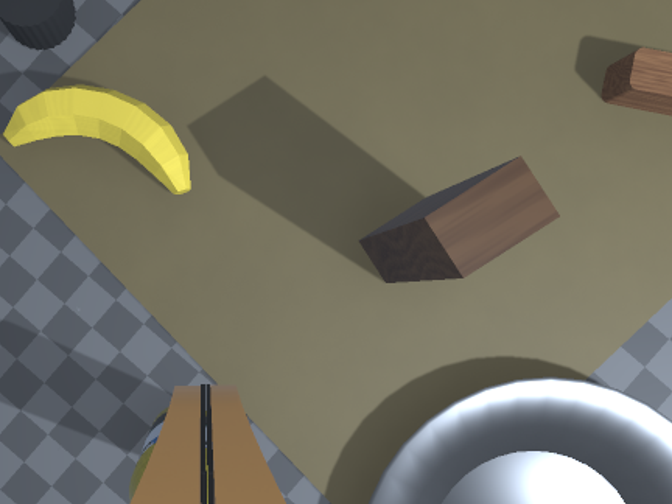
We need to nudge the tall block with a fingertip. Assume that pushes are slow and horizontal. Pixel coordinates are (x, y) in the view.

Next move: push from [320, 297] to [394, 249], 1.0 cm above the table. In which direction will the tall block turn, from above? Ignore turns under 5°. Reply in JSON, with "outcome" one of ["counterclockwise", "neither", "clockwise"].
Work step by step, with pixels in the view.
In the view, it goes mostly right.
The center of mass is at [441, 230]. Projected to the push's height, it's at [411, 238].
The push's line passes through the center of mass.
Pushing right, through the center of mass, slides it with almost no turn.
Answer: {"outcome": "neither"}
